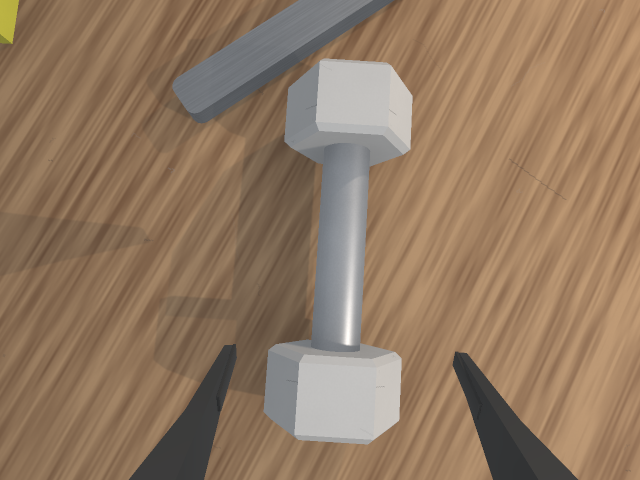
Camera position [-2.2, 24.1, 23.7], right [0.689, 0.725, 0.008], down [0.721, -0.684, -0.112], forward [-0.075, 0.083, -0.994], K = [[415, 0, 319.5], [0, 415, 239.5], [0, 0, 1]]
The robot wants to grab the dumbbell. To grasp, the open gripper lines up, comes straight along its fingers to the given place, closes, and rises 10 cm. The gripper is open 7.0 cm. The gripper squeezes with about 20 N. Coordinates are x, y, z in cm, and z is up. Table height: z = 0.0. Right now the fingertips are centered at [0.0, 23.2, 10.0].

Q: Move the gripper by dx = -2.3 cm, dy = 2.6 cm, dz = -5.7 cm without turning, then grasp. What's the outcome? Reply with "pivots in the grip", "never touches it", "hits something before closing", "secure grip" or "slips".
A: never touches it

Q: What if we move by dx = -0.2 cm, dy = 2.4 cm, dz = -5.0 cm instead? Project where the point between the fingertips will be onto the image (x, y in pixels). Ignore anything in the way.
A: [374, 294]

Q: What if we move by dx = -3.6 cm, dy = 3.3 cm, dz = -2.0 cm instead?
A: [337, 216]

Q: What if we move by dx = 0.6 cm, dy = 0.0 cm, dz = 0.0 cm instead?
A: [358, 368]

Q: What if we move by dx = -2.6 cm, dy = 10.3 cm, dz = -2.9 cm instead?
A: [475, 122]
